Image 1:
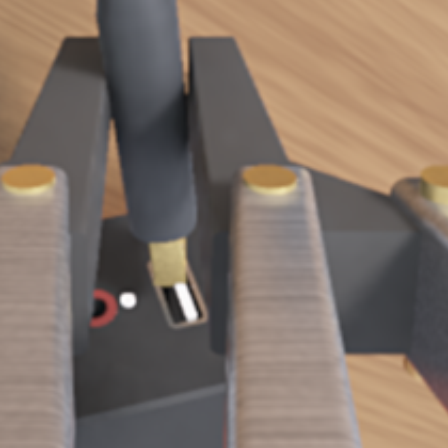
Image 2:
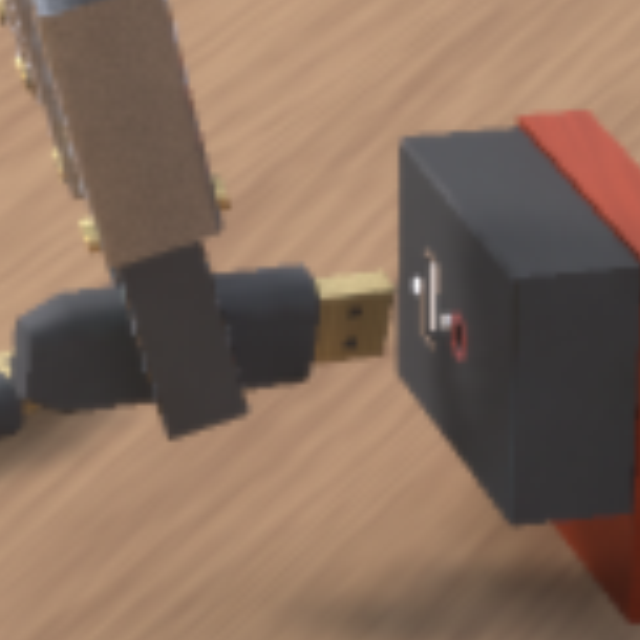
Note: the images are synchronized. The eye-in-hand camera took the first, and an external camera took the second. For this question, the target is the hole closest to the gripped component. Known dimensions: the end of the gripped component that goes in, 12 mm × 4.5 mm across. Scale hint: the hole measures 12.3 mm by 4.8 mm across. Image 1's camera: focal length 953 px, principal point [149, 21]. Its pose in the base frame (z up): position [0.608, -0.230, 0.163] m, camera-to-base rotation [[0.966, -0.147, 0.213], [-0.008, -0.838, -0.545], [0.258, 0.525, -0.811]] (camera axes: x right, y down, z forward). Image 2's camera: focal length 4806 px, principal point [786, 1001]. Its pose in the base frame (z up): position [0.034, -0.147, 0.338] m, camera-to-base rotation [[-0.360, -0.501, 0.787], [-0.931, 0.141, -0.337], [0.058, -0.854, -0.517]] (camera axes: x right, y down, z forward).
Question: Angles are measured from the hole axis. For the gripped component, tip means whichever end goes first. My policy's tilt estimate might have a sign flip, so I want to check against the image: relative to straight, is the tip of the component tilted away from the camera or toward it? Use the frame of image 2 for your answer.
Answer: The tip is tilted away from the camera.

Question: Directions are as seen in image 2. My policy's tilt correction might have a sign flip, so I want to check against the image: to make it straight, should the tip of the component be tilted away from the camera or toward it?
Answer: The tip should be tilted toward the camera.

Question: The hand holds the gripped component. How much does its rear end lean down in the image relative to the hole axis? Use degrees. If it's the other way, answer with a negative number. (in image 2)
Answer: 1

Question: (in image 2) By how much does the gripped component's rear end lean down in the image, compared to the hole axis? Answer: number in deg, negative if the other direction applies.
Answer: 1

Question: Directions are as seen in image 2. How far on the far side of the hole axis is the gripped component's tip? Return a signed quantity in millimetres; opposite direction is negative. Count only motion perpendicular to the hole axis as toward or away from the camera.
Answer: -0.4

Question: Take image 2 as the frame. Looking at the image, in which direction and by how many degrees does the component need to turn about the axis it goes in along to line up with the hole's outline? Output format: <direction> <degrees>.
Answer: counterclockwise 15

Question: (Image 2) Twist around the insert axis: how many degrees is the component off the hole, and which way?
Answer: 15°, clockwise

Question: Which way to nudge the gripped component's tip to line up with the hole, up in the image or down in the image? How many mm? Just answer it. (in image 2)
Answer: up, 1.3 mm

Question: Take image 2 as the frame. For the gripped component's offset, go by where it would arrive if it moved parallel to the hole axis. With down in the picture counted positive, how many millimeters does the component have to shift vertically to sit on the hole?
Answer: -1.3 mm
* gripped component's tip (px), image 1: [169, 254]
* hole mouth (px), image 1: [177, 290]
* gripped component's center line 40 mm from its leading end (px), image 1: [142, 39]
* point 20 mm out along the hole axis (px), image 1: [178, 193]
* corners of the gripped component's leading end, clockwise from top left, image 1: [154, 224], [183, 222], [186, 285], [155, 287]
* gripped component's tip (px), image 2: [384, 313]
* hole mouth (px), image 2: [430, 299]
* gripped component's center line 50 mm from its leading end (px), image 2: [45, 355]
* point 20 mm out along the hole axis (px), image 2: [293, 312]
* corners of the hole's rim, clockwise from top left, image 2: [425, 252], [436, 265], [434, 346], [424, 333]
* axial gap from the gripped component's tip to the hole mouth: 7.0 mm
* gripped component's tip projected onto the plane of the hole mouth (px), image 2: [432, 308]
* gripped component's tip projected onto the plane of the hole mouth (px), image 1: [169, 286]
